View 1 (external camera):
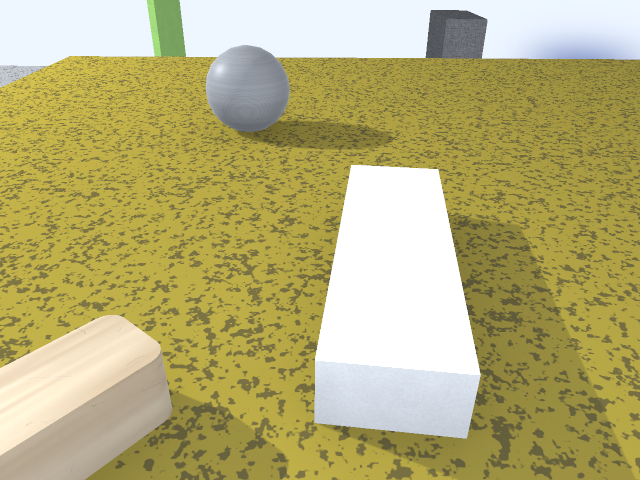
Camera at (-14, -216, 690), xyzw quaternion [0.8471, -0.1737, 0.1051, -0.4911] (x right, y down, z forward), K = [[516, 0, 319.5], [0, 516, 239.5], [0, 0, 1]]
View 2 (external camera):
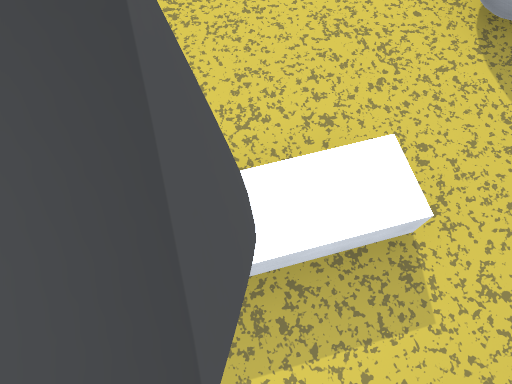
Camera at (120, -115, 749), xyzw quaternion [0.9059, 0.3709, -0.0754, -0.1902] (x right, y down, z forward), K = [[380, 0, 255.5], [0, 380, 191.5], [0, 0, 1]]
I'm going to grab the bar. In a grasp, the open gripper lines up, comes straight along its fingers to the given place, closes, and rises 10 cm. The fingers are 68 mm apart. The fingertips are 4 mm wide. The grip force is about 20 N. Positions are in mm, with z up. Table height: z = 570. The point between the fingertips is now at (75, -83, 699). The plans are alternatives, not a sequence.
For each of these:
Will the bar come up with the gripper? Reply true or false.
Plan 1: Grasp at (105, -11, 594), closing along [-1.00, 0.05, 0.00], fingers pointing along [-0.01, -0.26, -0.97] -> false
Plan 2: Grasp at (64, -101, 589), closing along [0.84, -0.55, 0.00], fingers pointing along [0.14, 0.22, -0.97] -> true
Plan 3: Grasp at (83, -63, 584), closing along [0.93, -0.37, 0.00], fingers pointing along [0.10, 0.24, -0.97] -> true
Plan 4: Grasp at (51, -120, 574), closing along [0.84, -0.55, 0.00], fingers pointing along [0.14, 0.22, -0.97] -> true
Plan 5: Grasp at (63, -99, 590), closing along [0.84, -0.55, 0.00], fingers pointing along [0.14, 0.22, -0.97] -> true
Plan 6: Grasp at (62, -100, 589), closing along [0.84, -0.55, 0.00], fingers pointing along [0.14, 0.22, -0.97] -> true
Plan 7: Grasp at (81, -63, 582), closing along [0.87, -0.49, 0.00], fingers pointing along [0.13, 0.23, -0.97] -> true
